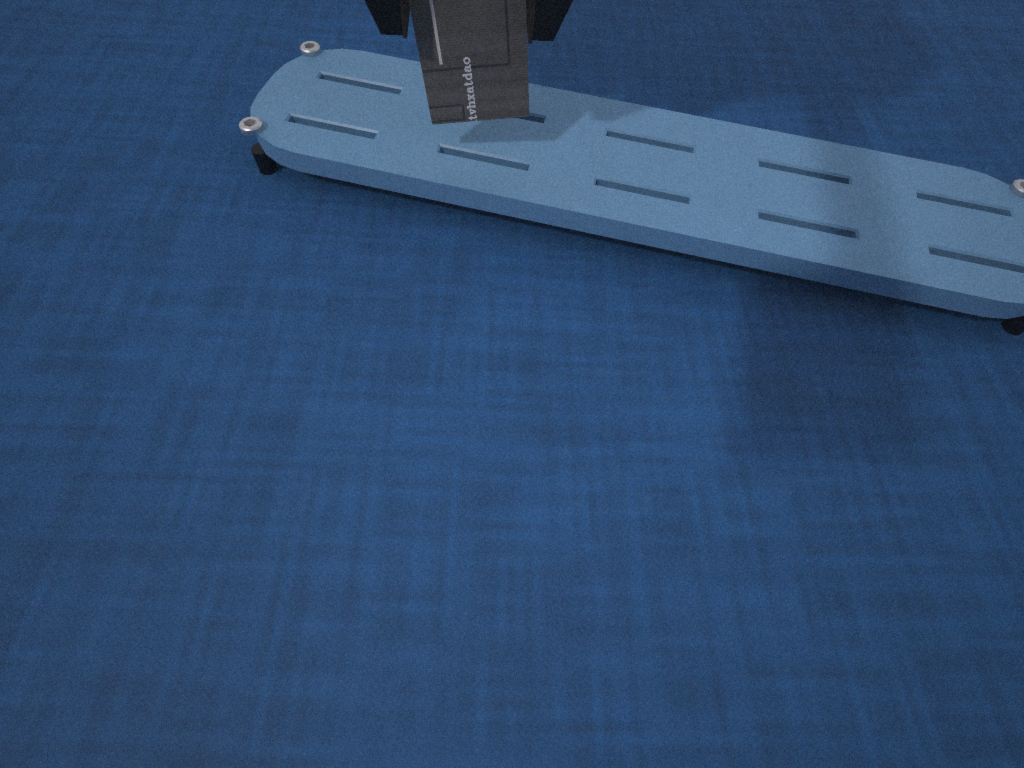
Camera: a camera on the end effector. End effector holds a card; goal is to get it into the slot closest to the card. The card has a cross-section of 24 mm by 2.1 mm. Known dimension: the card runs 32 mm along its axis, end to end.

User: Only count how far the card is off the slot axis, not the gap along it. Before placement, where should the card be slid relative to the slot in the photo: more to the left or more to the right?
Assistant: It should be slid more to the right.
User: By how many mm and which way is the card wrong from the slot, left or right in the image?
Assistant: 1 mm left
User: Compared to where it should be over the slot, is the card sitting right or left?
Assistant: left
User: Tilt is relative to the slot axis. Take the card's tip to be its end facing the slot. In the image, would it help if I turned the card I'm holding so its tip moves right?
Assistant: No
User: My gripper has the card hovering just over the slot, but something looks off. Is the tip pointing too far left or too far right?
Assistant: Too far right.
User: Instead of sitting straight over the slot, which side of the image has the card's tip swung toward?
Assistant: Right
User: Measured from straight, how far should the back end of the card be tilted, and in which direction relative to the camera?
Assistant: 3.7°, toward the camera
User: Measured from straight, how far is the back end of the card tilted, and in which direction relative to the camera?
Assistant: 3.7°, away from the camera
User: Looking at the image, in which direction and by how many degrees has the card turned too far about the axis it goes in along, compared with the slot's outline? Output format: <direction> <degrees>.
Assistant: counterclockwise 15.6
